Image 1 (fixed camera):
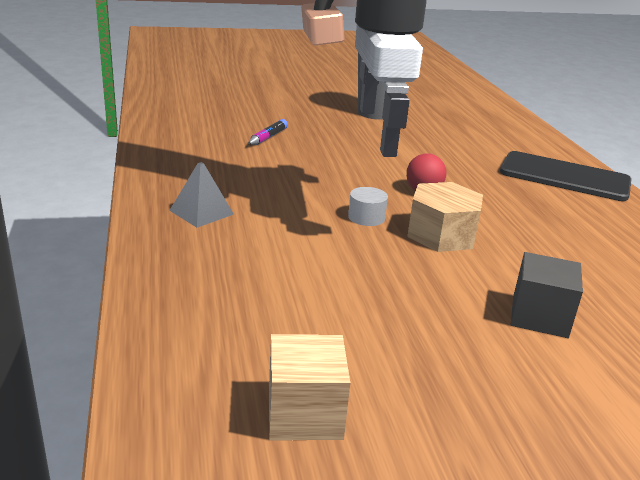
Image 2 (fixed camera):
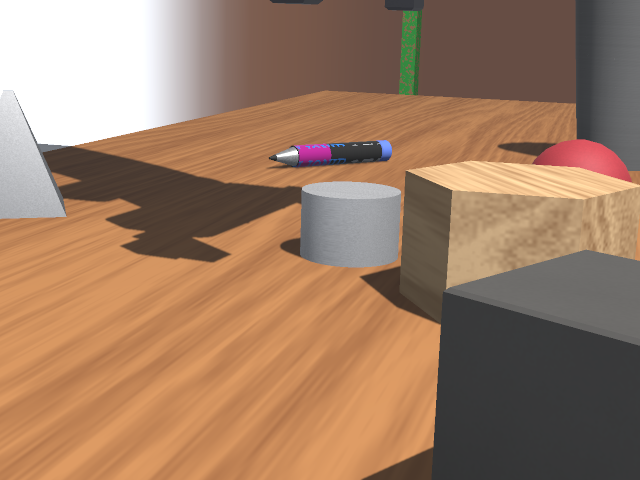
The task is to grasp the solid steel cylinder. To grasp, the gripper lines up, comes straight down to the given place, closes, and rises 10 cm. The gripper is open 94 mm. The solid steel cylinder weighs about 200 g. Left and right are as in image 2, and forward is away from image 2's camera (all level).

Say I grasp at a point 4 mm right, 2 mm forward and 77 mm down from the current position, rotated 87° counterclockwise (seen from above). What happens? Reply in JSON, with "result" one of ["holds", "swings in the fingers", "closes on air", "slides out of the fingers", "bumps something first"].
{"result": "bumps something first"}
